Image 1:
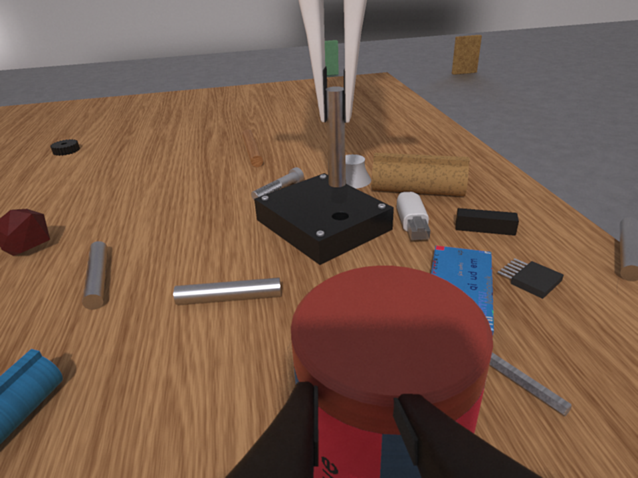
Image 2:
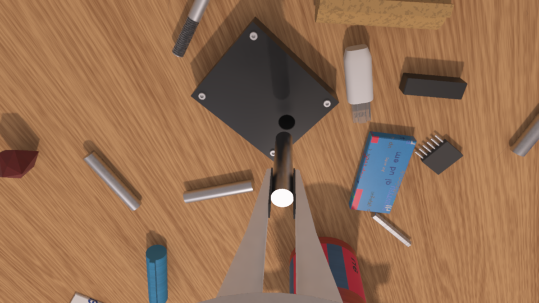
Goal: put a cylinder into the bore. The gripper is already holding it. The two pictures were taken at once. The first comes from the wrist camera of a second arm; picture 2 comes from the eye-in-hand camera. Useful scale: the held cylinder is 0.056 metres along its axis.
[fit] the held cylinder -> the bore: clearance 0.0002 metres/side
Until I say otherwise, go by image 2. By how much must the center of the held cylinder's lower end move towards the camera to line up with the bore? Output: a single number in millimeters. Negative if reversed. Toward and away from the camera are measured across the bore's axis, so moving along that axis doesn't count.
0.2
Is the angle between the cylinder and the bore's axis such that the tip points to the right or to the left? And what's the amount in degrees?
0°
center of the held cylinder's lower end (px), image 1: [337, 183]
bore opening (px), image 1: [340, 215]
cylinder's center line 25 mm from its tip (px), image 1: [336, 144]
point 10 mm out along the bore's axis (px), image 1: [340, 201]
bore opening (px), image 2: [286, 122]
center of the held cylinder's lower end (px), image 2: [284, 139]
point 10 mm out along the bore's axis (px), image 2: [286, 129]
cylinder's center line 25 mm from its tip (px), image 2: [283, 161]
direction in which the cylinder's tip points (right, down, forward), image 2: [0.05, -0.51, 0.86]
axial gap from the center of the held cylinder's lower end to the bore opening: 22.5 mm
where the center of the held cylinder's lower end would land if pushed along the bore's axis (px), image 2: [284, 122]
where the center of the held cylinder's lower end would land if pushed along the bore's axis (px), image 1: [337, 215]
